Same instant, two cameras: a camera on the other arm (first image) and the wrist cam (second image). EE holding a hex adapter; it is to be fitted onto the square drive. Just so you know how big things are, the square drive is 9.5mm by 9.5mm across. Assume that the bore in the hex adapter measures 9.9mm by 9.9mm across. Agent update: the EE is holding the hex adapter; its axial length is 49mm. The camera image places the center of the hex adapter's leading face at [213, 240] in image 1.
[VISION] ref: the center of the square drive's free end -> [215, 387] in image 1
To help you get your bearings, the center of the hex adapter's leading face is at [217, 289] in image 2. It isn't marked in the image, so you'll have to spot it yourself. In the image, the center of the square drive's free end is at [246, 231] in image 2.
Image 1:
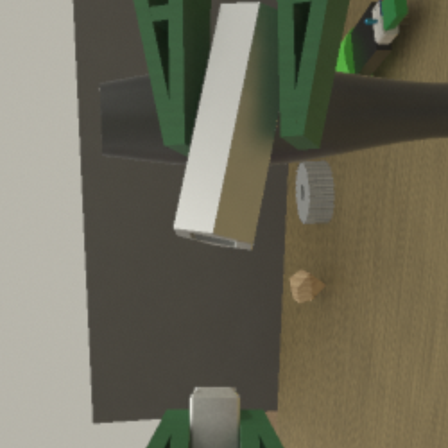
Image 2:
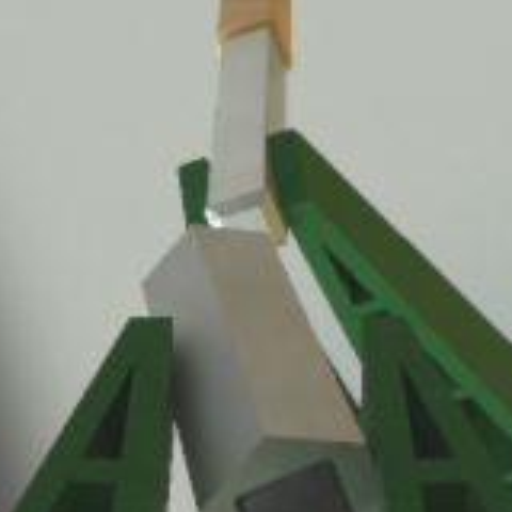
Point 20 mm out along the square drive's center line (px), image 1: [215, 284]
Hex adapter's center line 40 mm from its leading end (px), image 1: [250, 59]
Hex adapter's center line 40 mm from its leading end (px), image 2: [279, 466]
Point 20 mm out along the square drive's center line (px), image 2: [244, 303]
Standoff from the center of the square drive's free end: 29.7 mm
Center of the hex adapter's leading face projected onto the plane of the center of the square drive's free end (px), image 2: [225, 184]
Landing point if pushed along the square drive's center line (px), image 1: [213, 385]

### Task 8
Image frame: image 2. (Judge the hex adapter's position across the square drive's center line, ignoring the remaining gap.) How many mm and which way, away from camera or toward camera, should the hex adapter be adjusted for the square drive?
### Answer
7.1 mm away from the camera.

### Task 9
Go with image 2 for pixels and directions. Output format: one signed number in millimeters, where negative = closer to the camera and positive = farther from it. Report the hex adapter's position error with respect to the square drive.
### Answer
-7.1

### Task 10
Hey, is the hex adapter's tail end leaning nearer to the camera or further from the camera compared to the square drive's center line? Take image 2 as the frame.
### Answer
Nearer

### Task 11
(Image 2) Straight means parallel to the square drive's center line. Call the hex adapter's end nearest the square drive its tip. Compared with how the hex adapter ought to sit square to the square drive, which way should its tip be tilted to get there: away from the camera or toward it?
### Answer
Toward it

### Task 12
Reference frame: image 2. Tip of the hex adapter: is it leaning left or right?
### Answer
Left.
